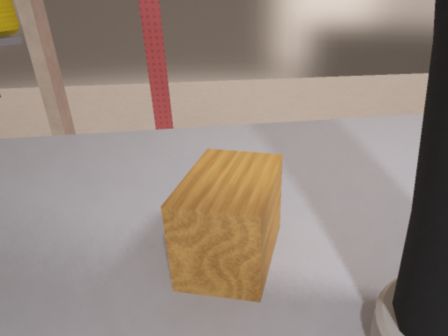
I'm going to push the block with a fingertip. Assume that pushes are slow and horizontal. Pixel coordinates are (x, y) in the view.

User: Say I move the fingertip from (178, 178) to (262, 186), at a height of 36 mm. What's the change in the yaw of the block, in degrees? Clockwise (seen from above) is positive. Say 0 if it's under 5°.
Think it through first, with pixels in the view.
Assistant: In the view, it goes mostly right.
The center of mass is at (231, 218). Projected to the push's height, it's at (231, 209).
The push's line passes above the center of mass.
Pushing right, above the center of mass, turns it clockwise.
Answer: 37
